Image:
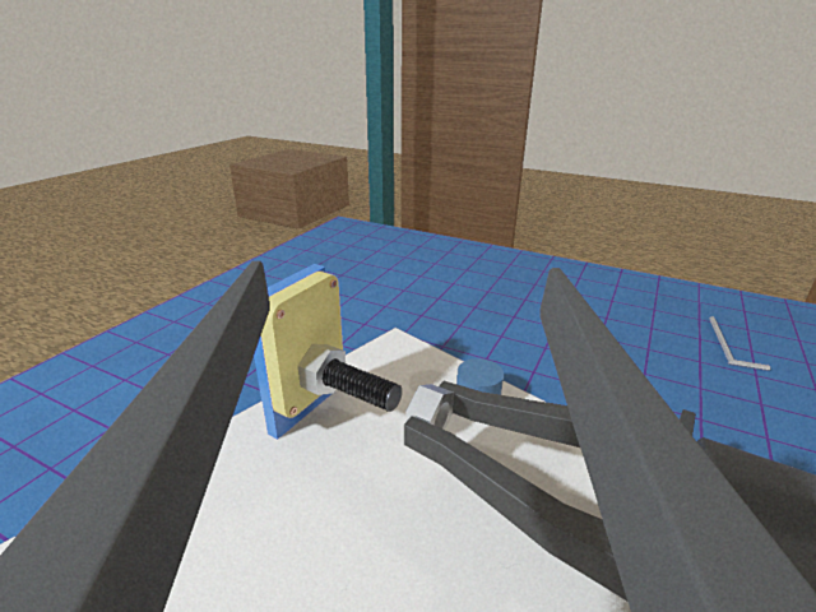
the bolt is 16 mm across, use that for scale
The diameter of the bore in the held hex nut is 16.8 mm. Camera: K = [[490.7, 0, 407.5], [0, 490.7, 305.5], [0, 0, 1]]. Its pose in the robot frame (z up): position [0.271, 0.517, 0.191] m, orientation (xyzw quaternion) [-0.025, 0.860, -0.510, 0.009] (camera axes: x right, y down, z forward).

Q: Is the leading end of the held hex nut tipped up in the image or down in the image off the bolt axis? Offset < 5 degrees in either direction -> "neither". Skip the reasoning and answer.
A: neither

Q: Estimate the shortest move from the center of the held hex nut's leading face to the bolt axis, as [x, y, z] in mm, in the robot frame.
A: [0.0, 0.0, 0.1]

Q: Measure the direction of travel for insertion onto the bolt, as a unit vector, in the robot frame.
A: [0.88, -0.48, 0.00]

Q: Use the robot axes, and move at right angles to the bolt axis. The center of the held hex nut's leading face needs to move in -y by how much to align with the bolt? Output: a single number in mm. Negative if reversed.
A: 0

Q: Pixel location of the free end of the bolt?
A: (395, 398)

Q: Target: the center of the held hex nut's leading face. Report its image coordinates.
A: (418, 408)

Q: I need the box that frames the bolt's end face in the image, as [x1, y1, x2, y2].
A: [387, 385, 402, 411]

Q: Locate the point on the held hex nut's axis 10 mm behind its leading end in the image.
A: (435, 415)

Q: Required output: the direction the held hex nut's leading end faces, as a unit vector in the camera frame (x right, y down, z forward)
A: [-0.86, -0.26, 0.45]

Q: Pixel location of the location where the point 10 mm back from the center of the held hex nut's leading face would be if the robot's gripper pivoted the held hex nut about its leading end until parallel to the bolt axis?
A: (435, 415)

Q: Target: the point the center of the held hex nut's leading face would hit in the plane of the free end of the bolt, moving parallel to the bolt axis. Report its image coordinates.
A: (395, 398)
